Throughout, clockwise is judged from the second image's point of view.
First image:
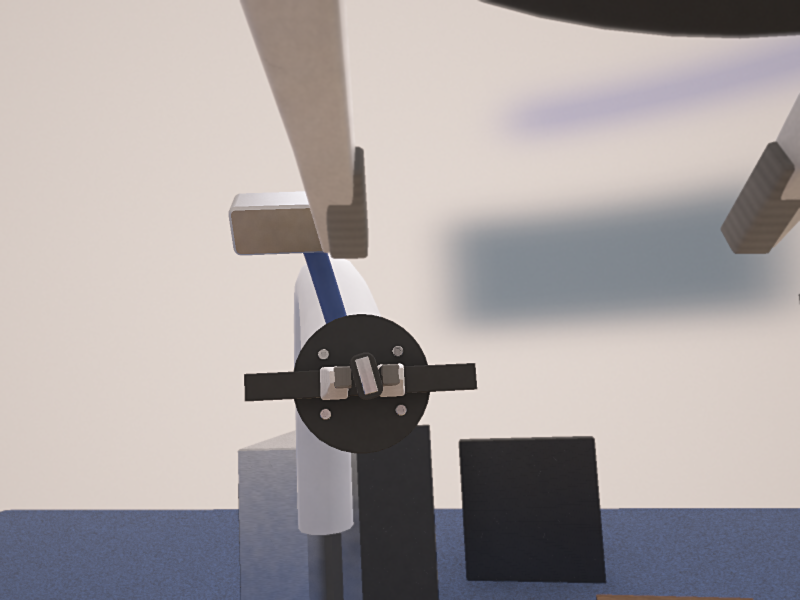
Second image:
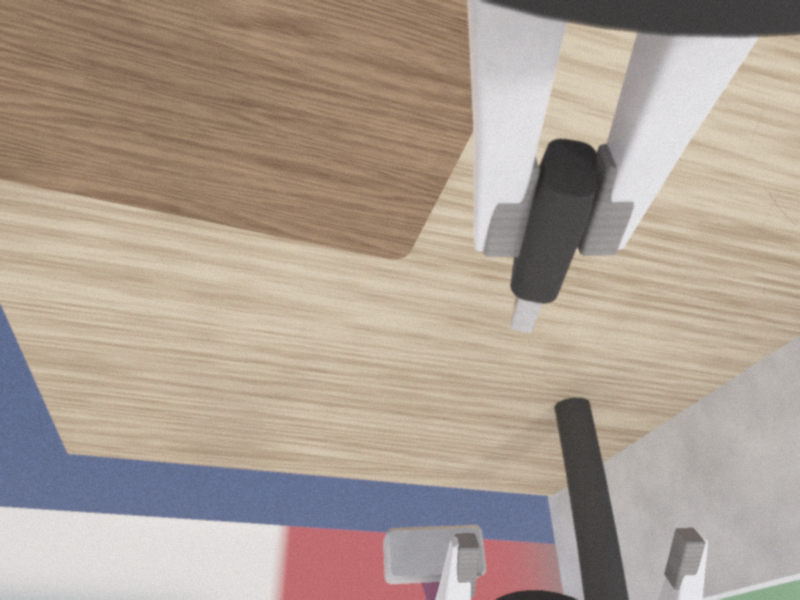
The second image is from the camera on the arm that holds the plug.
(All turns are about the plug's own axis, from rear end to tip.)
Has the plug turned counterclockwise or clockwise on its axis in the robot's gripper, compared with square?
Clockwise
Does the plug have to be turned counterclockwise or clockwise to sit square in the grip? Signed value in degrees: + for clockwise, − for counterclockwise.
-13
